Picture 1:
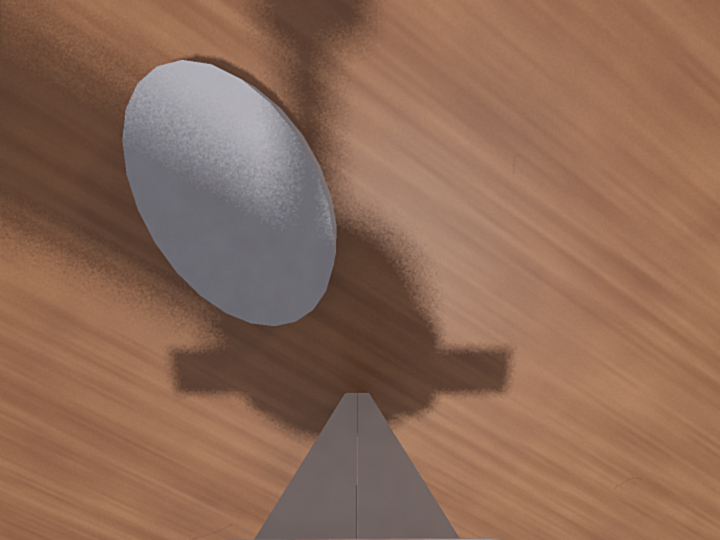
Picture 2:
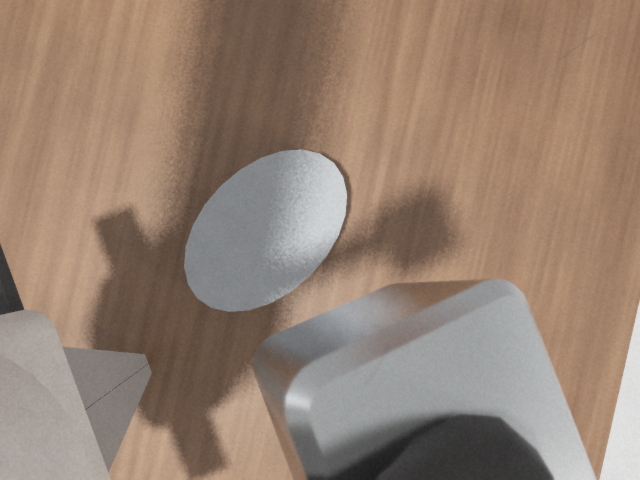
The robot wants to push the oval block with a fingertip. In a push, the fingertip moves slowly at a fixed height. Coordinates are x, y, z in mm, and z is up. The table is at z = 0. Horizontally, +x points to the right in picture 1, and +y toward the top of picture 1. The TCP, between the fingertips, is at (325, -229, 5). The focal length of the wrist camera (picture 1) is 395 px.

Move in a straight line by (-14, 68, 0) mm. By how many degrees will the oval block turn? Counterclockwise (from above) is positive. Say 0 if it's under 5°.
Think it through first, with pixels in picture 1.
The push goes from (357, 410) to (315, 239).
In picture 1, it goes mostly up.
The center of mass is at (240, 202).
The push's line passes right of the center of mass.
Pushing up, right of the center of mass, turns it counterclockwise.
Answer: 17
